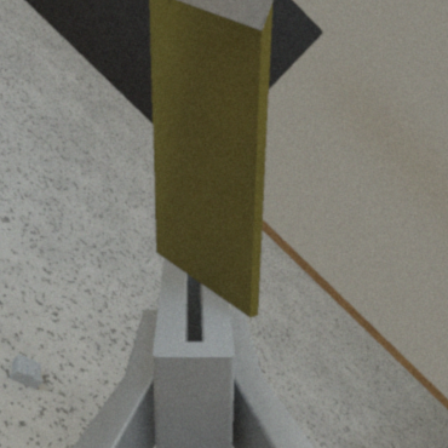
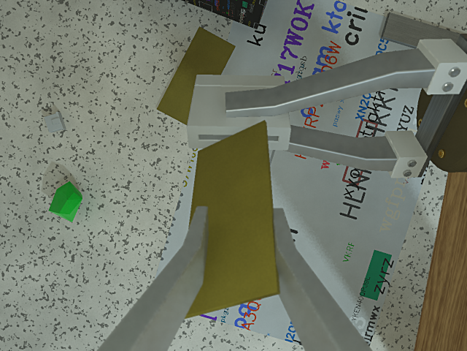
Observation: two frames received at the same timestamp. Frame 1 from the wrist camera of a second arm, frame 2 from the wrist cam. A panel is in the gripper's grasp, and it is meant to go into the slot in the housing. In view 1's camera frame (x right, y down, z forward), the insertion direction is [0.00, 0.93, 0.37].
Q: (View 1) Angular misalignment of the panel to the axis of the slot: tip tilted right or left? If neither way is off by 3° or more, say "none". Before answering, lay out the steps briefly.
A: Tip at (201, 281)
50 mm back along its center line: (202, 50)
If it were straight, that would be at (202, 50)
The difference has a component of 0.1 px left
At about 5.08 px/mm, that's 0.1 / 5.08 = 0.0 mm
Its back end leans asin(0.0 / 50) = 0° that way
So: none
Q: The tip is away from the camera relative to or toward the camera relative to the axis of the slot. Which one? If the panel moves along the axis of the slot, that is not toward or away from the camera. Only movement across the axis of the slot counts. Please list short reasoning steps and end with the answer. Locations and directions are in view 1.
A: View 1: tip at (201, 281), slot at (193, 293)
View 2: tip at (231, 137), slot at (238, 138)
Let g be the gap along the axis, d the offset away from view 1's camera, and s the offset to the right in view 1
s ≈ 1.8 mm
In view 1 it looks 2.9 mm out along the axis: 0.9 g + 0.43 d = 2.9
In view 2 it looks -3.8 mm across the axis (right is positive): -1.0 d - 0.01 s = -3.8
Solving: g = 1.4 mm, d = 3.8 mm
So: Away
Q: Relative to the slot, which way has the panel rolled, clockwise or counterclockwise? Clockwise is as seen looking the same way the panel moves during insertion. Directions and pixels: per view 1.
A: Counterclockwise
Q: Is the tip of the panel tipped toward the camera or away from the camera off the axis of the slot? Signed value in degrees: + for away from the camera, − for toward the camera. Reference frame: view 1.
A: 1
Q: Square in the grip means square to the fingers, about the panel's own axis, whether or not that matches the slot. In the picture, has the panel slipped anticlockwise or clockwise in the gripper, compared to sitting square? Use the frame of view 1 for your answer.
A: anticlockwise
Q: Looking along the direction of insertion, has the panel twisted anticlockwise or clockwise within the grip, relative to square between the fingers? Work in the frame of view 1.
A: anticlockwise
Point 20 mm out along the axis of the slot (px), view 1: (193, 208)
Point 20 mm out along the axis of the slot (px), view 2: (237, 164)
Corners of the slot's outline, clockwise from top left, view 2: (198, 135), (278, 136), (277, 141), (199, 140)
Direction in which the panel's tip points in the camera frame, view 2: [0.01, -0.71, 0.71]
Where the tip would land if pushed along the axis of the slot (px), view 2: (231, 135)
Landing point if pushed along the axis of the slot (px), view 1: (201, 286)
